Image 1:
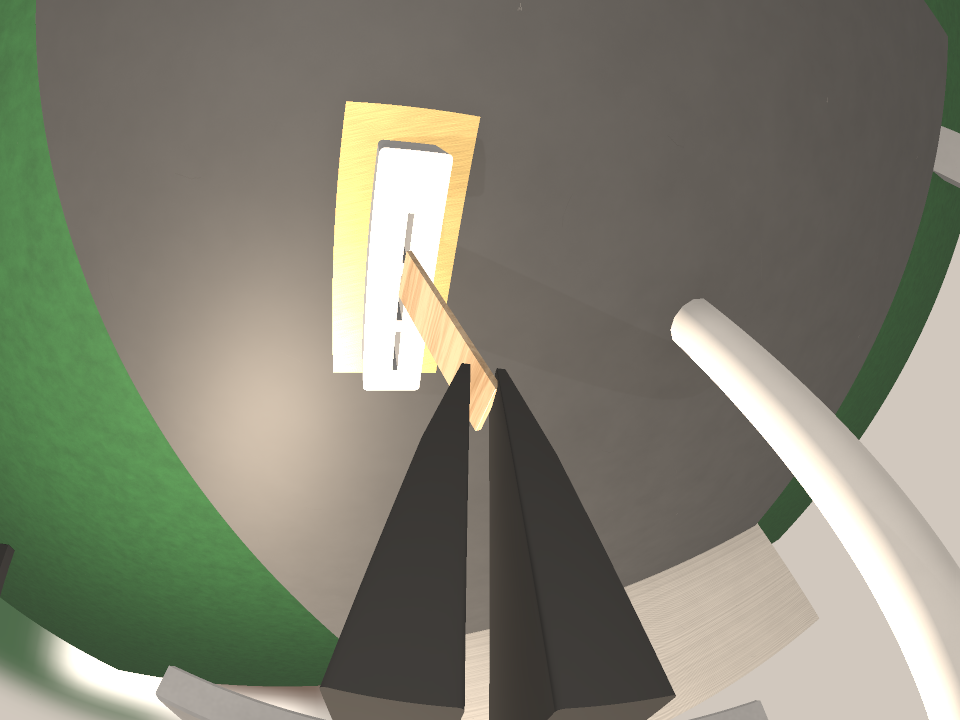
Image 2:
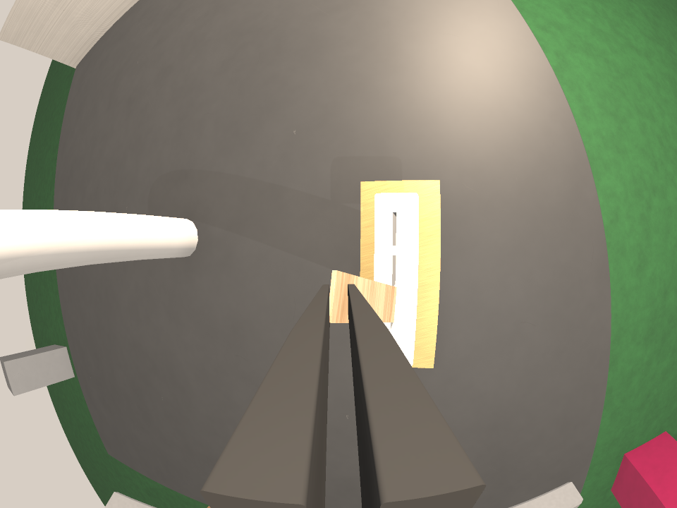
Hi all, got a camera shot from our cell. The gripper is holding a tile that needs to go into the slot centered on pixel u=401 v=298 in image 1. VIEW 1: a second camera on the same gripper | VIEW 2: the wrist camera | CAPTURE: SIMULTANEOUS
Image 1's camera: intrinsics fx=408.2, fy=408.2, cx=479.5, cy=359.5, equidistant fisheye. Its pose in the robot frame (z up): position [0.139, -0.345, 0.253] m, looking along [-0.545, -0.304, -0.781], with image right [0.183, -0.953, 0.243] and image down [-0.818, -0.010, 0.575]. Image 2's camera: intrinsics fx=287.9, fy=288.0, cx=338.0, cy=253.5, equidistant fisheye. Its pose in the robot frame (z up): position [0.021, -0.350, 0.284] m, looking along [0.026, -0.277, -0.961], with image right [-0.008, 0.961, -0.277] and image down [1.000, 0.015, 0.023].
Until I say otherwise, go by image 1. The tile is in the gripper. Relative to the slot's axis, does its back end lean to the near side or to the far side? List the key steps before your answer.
Tip at (404, 273)
50 mm back along its center line: (449, 347)
If it were straight, that would be at (416, 327)
The difference has a component of 31.4 px to the far side
At about 2.18 px/mm, that's 31.4 / 2.18 = 14.4 mm
Its back end leans asin(14.4 / 50) = 17° that way, so its tip points to the near side
=> Far side
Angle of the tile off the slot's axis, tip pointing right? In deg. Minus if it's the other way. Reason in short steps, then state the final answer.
Tip at (404, 273)
50 mm back along its center line: (449, 347)
If it were straight, that would be at (416, 327)
The difference has a component of 29.6 px right
At about 2.61 px/mm, that's 29.6 / 2.61 = 11.3 mm
Its back end leans asin(11.3 / 50) = 13° that way, so its tip points left
=> -13
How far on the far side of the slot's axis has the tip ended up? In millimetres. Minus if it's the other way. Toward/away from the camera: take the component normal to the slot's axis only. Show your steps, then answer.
Tip at (404, 273), slot at (401, 298)
Gap along the axis ≈ 17.9 mm
Pushed straight in, it lands at (401, 259)
Its miss has a component of 38.1 px to the near side
Scale that way ≈ 1.72 px/mm
Offset = 38.1 / 1.72 = 22.2 mm
=> -22.2
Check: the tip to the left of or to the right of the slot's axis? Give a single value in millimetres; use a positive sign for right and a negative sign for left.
3.9
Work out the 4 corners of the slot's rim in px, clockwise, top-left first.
(400, 276), (406, 276), (401, 320), (396, 320)
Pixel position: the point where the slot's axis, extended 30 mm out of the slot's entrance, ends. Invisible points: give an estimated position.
(406, 327)
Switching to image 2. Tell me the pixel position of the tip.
(393, 304)
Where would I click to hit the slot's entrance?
(394, 272)
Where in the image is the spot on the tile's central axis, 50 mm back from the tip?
(362, 300)
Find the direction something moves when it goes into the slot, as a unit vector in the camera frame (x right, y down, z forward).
[0.28, -0.02, 0.96]
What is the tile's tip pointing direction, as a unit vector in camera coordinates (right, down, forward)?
[0.54, 0.20, 0.82]
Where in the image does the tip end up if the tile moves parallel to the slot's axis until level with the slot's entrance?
(395, 300)
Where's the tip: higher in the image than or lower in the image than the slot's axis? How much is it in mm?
Lower, 22.4 mm
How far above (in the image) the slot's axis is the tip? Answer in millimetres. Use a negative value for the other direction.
-22.4
